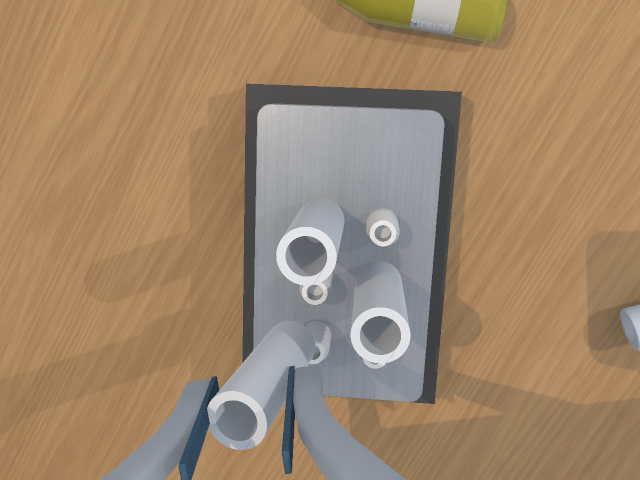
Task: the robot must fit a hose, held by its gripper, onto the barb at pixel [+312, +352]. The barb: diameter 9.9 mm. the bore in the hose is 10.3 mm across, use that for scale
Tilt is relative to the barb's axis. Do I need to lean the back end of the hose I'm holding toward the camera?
Yes.

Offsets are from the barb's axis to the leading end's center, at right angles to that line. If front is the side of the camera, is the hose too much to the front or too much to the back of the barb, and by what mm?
Too much to the front, 3.1 mm.

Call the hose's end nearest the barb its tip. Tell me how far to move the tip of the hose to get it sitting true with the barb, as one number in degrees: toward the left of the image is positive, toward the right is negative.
8.4°

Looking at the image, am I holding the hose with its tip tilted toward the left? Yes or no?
No

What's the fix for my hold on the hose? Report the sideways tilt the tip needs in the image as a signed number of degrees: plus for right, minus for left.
-8.4°

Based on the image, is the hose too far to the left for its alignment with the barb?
Yes

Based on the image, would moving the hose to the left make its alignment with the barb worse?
Yes

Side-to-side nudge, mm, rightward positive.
6.8 mm
